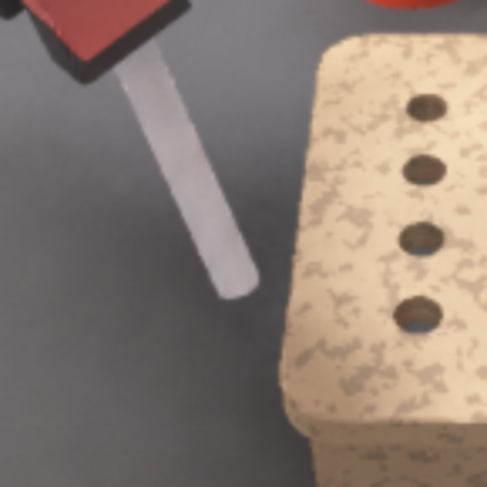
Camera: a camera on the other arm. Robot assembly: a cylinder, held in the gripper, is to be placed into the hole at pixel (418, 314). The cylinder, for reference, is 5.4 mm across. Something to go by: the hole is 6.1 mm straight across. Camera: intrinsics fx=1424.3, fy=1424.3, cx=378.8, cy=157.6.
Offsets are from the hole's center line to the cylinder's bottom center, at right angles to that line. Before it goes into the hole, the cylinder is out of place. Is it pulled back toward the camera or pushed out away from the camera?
Pushed out
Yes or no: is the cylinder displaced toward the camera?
No
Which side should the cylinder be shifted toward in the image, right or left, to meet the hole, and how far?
Right, 21.3 mm
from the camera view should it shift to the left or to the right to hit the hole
to the right
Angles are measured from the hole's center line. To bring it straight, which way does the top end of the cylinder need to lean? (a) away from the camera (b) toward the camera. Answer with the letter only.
b
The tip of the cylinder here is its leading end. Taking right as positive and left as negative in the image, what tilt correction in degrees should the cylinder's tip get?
-14°
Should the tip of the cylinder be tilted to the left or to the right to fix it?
The tip should be tilted to the left.
